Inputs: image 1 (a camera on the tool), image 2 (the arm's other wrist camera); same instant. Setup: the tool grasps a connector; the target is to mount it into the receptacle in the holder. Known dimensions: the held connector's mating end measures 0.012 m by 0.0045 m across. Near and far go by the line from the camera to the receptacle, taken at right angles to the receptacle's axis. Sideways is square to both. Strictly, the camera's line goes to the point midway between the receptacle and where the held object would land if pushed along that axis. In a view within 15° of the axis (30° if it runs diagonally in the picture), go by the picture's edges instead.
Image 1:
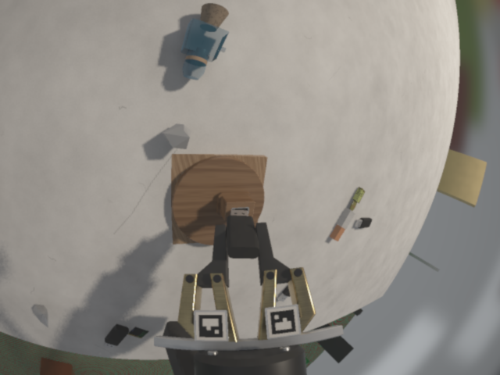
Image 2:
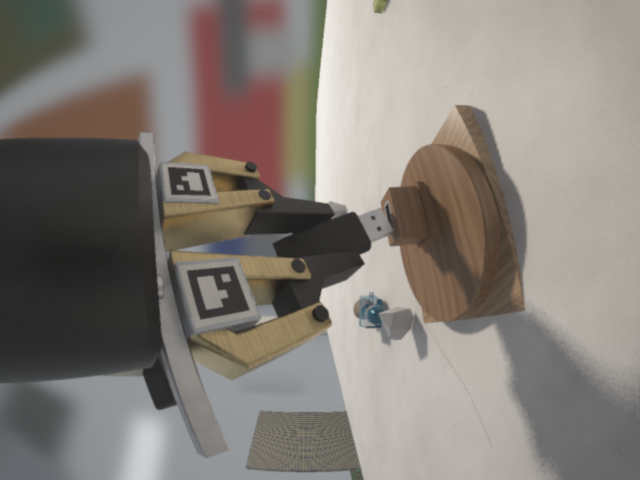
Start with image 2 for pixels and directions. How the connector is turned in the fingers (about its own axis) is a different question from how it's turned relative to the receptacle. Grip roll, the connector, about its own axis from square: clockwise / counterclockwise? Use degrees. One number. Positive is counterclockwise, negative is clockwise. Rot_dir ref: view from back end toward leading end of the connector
-7.7
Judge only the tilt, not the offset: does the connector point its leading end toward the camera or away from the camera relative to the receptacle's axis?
away
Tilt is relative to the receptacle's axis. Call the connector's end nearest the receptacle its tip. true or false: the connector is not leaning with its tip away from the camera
false
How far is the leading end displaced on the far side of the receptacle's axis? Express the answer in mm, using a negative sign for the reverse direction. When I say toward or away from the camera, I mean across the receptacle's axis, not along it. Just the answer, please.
-0.6
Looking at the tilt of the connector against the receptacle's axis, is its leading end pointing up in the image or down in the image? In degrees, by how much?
up, 15.3°
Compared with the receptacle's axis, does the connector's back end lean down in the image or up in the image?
down
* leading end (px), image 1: (238, 212)
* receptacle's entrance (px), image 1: (240, 211)
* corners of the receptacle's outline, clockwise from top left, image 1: (232, 208), (248, 208), (247, 214), (231, 215)
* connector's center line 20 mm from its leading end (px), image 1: (240, 226)
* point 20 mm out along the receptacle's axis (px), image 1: (250, 224)
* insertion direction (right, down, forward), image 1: [-0.36, -0.33, 0.87]
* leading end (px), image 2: (386, 220)
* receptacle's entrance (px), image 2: (389, 217)
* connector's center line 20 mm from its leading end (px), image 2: (344, 237)
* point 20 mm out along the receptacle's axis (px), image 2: (344, 221)
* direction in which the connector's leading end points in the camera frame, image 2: [0.92, -0.35, 0.17]
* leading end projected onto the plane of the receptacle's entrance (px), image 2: (390, 220)
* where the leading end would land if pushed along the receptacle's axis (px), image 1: (238, 211)
